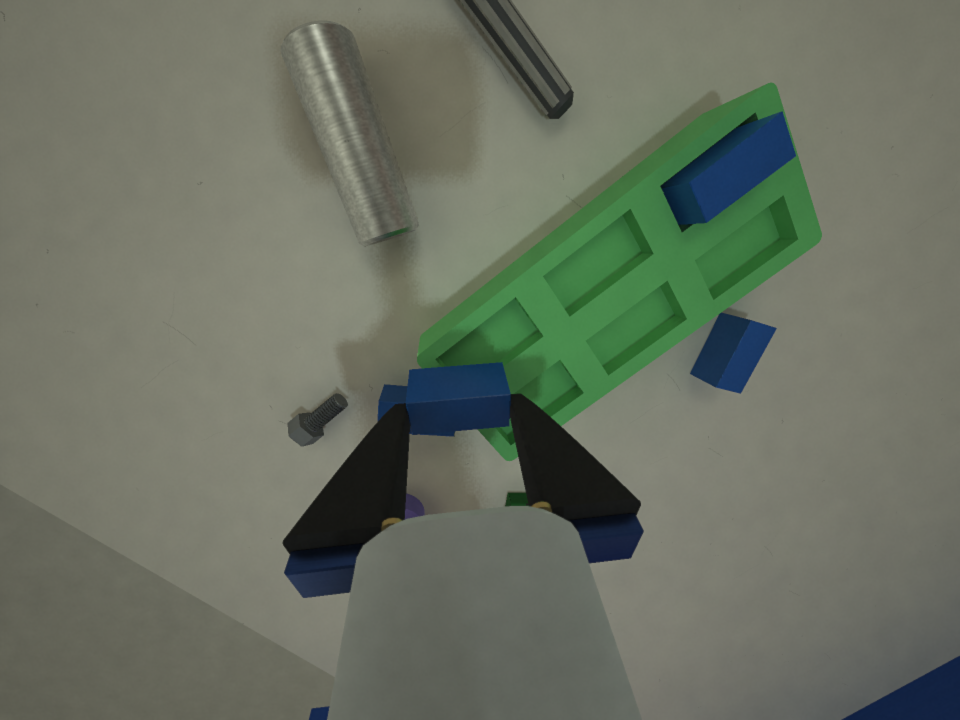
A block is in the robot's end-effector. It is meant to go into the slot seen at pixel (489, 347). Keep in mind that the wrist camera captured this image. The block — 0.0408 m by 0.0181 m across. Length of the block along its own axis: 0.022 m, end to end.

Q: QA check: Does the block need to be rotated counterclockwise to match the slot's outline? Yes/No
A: Yes

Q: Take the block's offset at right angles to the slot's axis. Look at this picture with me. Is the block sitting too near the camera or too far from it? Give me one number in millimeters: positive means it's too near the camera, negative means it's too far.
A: -8.9 mm

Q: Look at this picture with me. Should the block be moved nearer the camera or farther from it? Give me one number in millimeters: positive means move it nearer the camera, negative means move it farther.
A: +8.9 mm

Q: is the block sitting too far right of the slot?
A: no

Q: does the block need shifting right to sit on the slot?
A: yes

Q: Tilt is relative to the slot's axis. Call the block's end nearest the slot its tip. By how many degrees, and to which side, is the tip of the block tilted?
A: 6° to the right

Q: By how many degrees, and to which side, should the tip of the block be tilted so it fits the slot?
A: 6° to the left

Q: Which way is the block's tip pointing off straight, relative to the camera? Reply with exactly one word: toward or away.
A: toward

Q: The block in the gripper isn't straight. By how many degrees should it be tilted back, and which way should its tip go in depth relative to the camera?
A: 15°, tip away from the camera

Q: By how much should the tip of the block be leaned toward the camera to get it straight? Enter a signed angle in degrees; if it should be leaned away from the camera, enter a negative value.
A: -15°
